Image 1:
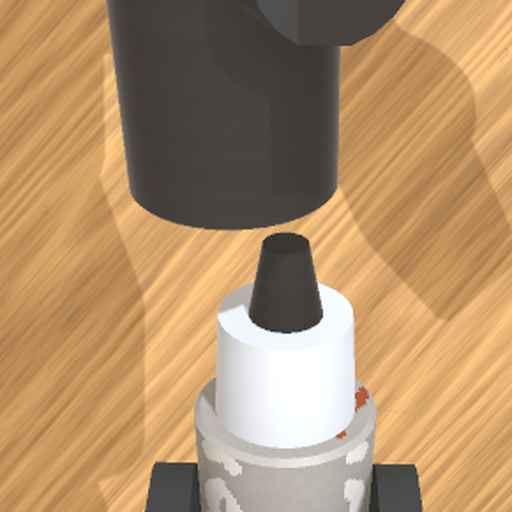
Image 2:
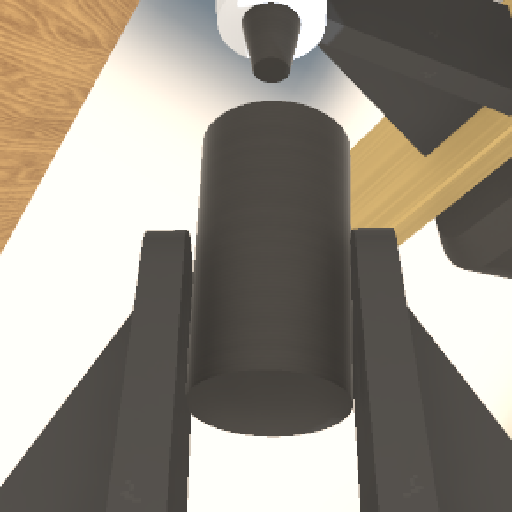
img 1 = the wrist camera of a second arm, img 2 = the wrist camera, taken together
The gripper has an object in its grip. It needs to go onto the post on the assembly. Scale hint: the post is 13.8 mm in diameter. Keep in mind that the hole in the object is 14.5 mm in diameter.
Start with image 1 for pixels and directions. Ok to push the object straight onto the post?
Not yet. Move the object 4.2 mm right and 2.9 mm farther from the camera. Then slide it straight on.
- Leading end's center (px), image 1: (234, 184)
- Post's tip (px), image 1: (286, 243)
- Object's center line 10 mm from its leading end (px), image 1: (227, 53)
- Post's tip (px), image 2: (271, 70)
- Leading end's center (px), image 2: (276, 147)
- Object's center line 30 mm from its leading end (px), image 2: (269, 389)
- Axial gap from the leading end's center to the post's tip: 6.7 mm
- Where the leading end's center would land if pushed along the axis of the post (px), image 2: (276, 101)
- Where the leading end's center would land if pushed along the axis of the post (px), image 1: (236, 260)
